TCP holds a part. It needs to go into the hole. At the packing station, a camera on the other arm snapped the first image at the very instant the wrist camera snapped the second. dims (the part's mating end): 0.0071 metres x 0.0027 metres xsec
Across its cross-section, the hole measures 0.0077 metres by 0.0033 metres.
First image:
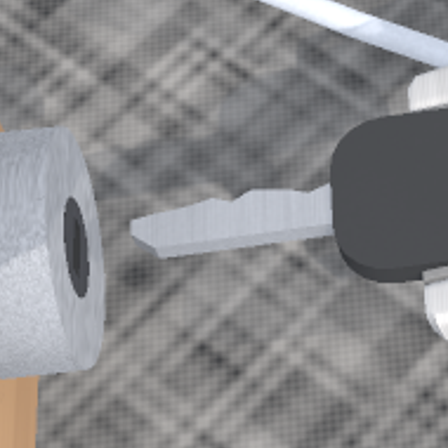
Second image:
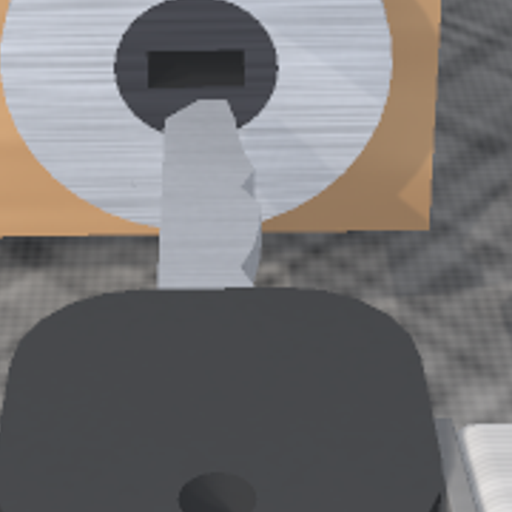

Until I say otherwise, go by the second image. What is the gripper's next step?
Swing the part's back end 2 deg away from the viewer, pivoting on its tip. Shift the part 1.3 mm to the left. Then guide it straight in.
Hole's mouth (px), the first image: (76, 247)
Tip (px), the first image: (133, 233)
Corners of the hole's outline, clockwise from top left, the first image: (74, 215), (80, 228), (78, 280), (72, 266)
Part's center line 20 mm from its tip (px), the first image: (289, 211)
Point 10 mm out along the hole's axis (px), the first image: (155, 238)
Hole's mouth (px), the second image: (196, 69)
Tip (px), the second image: (212, 115)
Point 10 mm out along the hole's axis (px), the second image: (195, 134)
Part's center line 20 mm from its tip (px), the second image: (214, 261)
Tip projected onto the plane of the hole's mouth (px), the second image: (211, 69)
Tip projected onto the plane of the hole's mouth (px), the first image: (76, 239)
